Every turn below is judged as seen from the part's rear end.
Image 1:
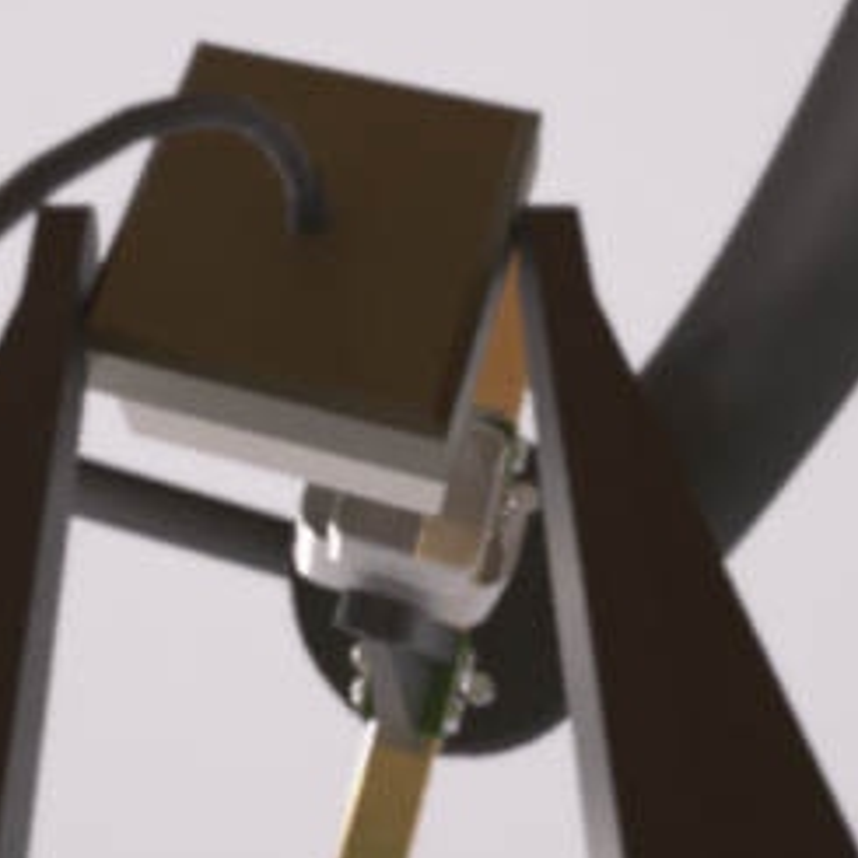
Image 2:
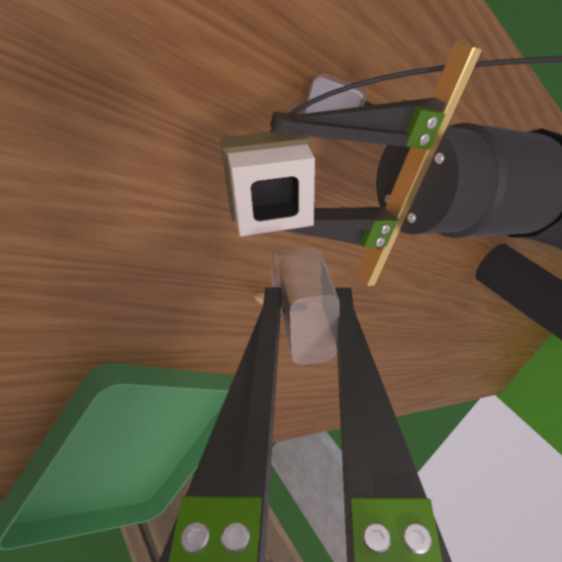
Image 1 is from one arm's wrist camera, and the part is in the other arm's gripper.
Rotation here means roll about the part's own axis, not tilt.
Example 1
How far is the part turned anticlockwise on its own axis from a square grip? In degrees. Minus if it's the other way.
0.7
